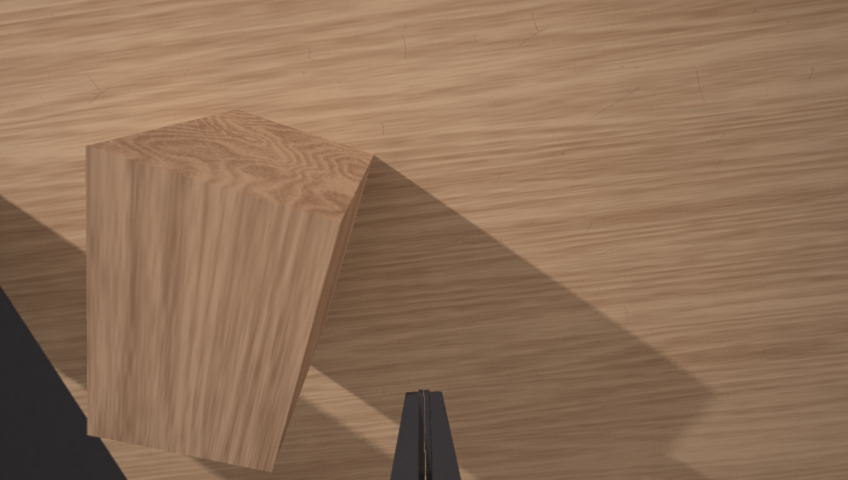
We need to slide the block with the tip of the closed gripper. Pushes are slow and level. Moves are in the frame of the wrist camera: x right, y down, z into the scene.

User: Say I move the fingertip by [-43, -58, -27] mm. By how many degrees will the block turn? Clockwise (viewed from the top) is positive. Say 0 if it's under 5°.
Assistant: -22

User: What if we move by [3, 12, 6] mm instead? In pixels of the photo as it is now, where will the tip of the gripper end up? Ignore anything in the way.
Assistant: [431, 425]
